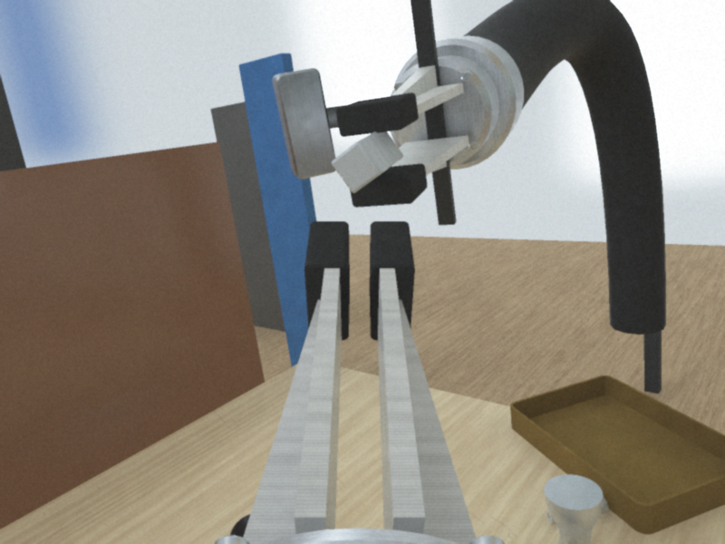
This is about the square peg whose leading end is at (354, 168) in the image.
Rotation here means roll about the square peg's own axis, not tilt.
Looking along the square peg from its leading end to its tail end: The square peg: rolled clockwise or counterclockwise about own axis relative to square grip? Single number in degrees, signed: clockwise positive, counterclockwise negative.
-28
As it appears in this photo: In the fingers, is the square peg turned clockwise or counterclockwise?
Counterclockwise
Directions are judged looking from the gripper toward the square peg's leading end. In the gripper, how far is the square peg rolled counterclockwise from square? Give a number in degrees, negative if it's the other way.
-28
